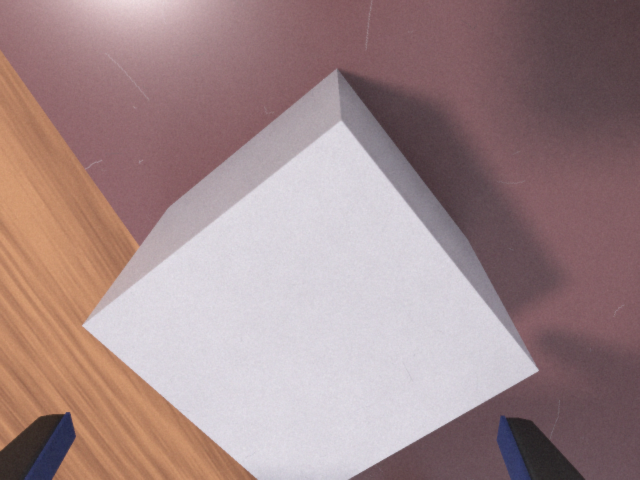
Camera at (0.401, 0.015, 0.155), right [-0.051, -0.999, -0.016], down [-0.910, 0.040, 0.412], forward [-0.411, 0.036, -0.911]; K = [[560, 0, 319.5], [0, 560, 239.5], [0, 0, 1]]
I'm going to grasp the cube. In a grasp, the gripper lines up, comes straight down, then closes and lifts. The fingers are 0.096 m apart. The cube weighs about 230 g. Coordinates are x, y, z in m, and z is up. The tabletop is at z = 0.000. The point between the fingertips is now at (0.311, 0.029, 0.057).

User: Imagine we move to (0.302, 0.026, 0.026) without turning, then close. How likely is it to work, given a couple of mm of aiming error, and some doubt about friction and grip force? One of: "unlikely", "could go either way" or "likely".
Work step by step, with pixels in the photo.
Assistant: Open fingertips: (139, 370) and (478, 372)
Their height above the table: 0.026 m
Way in: clear.
The fingers overlap it by 0.038 m from their tips.
They meet a corner or a slope.
That's too steep for friction to hold.
Answer: unlikely

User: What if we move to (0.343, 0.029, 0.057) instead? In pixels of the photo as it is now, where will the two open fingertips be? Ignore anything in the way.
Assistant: (37, 302) and (510, 304)

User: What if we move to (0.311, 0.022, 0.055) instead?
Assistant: (107, 415) and (525, 419)

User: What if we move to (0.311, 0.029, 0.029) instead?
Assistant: (116, 350) and (469, 352)

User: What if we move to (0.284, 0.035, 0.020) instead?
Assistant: (127, 405) and (438, 408)
